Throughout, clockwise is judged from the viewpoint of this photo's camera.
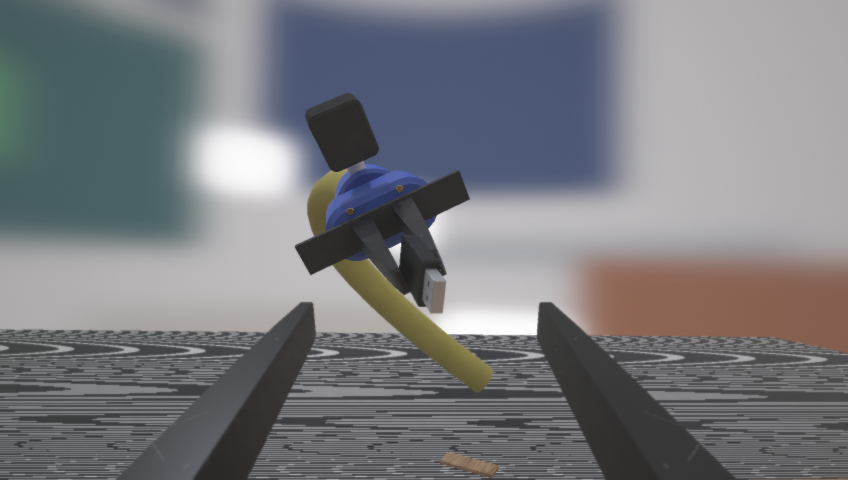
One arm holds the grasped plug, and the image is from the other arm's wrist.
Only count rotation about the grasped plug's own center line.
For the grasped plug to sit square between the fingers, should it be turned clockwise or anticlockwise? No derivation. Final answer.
Anticlockwise
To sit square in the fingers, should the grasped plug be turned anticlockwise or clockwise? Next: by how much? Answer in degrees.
28 degrees anticlockwise
